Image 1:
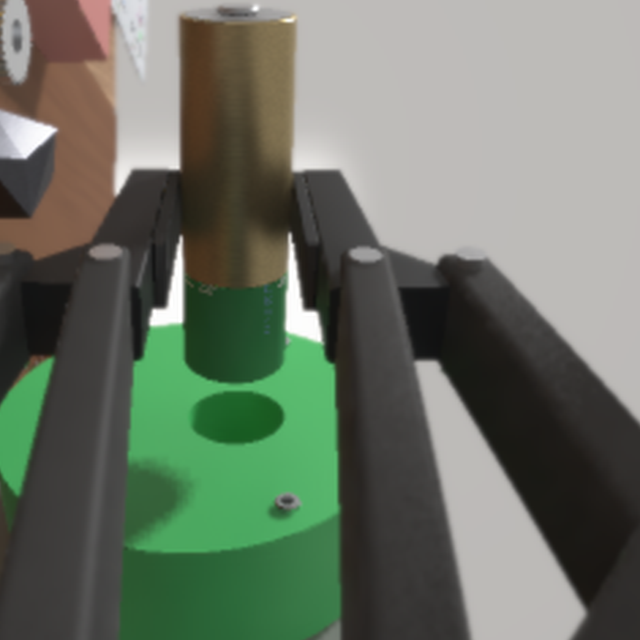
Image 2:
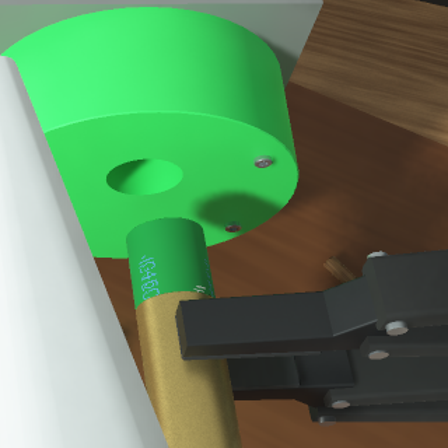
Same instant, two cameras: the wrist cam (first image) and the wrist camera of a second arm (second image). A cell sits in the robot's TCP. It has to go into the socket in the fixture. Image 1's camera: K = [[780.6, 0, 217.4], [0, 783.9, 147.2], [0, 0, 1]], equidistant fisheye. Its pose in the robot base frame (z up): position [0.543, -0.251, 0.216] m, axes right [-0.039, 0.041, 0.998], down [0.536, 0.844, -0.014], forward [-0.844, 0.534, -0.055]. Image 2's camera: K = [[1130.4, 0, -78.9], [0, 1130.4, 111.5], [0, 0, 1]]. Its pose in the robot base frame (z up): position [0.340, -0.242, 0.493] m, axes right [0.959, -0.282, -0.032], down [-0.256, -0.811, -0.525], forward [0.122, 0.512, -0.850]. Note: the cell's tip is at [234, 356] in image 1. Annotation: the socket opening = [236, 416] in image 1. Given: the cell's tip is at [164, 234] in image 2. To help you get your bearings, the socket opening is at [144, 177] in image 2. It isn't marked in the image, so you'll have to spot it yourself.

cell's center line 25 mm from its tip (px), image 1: [235, 247]
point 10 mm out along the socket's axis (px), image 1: [235, 378]
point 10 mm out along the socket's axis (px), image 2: [147, 209]
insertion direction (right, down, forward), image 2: [0.02, -0.85, 0.53]
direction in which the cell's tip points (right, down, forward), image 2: [-0.02, -0.83, 0.55]
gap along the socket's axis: 17.8 mm
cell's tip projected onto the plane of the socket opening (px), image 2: [158, 177]
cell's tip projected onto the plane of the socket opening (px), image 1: [235, 426]
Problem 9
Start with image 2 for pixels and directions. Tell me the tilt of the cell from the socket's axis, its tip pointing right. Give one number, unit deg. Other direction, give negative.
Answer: -3
